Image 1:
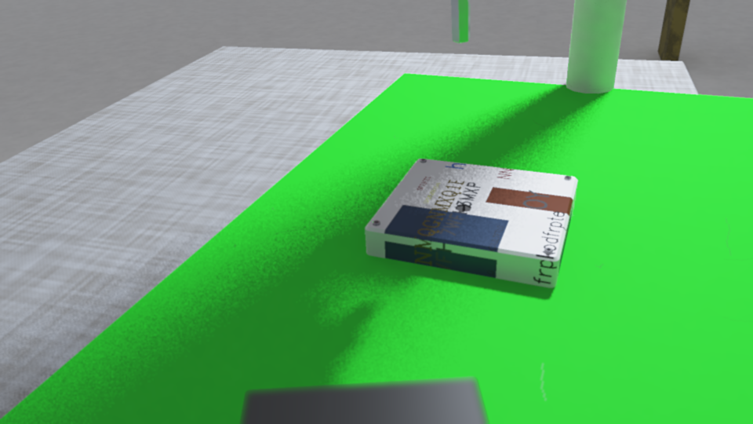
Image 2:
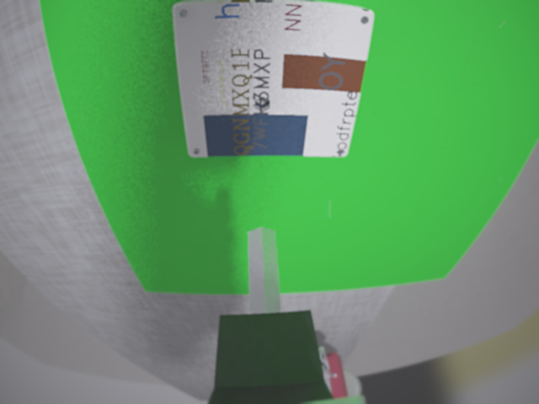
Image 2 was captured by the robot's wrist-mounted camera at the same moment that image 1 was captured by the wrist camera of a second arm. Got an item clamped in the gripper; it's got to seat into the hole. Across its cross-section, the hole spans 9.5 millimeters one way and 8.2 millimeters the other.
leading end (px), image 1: (461, 39)
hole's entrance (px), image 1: (463, 207)
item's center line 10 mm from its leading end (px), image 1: (460, 19)
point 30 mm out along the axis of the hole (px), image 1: (464, 157)
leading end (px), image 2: (261, 233)
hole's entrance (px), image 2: (262, 104)
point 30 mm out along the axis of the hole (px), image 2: (264, 131)
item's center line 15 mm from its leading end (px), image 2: (264, 281)
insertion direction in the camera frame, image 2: [-0.05, -0.69, 0.72]
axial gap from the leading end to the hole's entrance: 90.2 mm
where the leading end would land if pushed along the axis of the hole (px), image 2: (256, 104)
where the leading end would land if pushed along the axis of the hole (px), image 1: (457, 206)
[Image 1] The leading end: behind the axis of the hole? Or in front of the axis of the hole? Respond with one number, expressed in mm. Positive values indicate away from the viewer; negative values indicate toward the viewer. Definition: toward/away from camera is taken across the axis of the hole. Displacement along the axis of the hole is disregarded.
1.0
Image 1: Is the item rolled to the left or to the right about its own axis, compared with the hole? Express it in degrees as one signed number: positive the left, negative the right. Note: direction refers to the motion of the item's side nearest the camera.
-3
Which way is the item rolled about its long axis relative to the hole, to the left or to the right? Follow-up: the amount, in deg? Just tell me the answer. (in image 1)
right, 3°
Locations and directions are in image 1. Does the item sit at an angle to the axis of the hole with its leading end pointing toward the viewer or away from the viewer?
away
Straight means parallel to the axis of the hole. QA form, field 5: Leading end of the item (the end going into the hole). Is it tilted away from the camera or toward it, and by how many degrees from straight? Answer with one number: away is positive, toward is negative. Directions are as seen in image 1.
10°
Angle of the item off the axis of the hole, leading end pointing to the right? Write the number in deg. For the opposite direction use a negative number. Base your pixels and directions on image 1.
2
